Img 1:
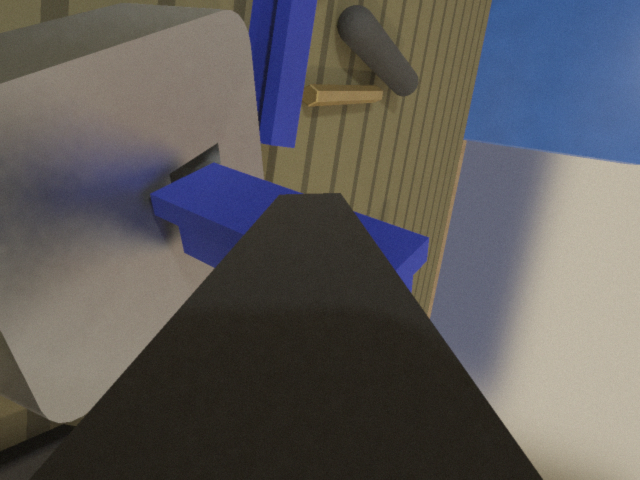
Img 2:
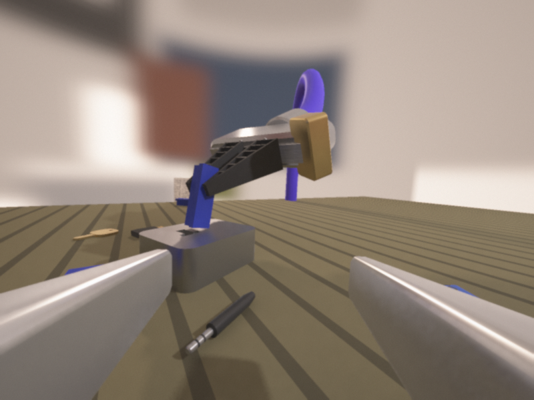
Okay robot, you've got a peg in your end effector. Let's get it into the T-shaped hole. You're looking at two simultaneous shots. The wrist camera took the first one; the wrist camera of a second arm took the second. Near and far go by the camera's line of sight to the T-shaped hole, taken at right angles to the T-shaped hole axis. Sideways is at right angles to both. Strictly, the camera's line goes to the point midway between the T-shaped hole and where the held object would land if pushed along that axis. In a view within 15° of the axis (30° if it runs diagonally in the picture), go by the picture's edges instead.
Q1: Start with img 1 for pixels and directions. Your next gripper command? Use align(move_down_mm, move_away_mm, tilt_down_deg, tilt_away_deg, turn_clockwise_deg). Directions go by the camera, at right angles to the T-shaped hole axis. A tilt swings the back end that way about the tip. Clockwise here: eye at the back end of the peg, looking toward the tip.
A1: align(-5.1, 6.4, -7, 9, 0)
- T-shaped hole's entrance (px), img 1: (201, 192)
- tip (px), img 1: (190, 212)
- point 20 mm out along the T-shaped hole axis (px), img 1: (274, 209)
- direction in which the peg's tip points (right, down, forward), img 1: [-0.80, -0.32, 0.51]
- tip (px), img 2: (194, 226)
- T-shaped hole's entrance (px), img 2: (186, 231)
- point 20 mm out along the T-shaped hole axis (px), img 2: (186, 208)
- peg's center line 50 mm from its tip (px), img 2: (203, 169)
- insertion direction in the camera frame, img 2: [-0.04, 0.99, 0.11]
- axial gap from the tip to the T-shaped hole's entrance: 3 mm
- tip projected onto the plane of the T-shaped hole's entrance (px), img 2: (194, 230)
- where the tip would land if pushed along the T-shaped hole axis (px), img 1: (179, 209)
